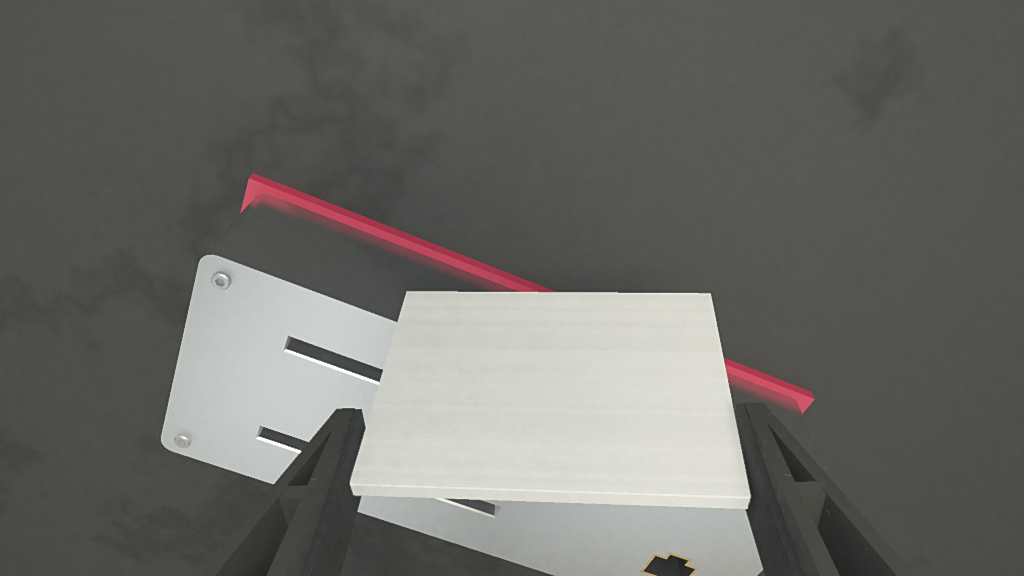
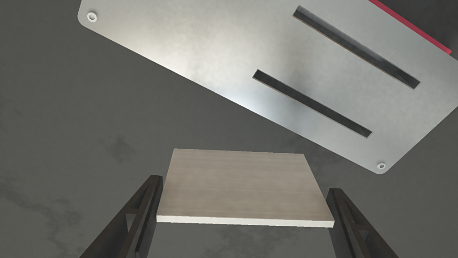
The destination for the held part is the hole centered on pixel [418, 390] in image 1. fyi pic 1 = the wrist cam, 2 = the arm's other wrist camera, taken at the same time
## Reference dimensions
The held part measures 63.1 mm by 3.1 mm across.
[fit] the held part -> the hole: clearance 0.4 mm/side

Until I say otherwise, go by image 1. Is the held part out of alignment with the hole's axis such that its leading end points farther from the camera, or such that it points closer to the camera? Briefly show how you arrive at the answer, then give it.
If it were straight, the held part would be seen about 31° from end-on
It's seen about 40° from end-on
Its rear end leans 40 - 31 = 9° farther from the camera, so its leading end points closer to the camera
=> closer
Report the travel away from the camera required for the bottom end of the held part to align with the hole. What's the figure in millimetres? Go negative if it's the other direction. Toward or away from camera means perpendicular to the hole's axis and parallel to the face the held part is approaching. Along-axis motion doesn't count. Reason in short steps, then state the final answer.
Image 1: leading end at (555, 297), hole at (418, 390)
Image 2: leading end at (239, 153), hole at (315, 106)
Let g be the gap along the axis, d the offset away from image 1's camera, and s the offset to the right in image 1
s ≈ 26.9 mm
In image 1 it looks -25.5 mm out along the axis: 0.64 g + 0.76 d - 0.09 s = -25.5
In image 2 it looks 7.5 mm out along the axis: 0.53 g - 0.64 d - 0.56 s = 7.5
Solving: g = 2.9 mm, d = -32.8 mm
=> +32.8
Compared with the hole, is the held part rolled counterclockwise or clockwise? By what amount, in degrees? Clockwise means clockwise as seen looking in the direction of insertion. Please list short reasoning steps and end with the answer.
Across its leading end, its midline runs from (408, 296) to (709, 298)
Matched to the hole, that would run from (412, 244) to (688, 346)
So it's rolled about 26° counterclockwise
=> 26° counterclockwise
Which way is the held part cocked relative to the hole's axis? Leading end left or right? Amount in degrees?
0°
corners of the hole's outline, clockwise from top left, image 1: (289, 337), (546, 429), (539, 440), (285, 350)
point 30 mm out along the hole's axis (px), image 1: (394, 485)
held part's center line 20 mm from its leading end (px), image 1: (551, 365)
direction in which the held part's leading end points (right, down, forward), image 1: [0.08, -0.64, 0.76]
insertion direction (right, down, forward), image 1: [0.06, -0.52, 0.85]
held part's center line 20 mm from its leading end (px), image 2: (241, 176)
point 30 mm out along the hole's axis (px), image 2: (331, 145)
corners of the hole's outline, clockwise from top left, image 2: (257, 70), (372, 132), (366, 138), (253, 77)
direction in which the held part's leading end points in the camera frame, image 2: [-0.02, -0.43, 0.90]
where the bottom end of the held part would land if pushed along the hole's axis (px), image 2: (239, 150)
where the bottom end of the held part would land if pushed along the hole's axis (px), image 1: (555, 289)
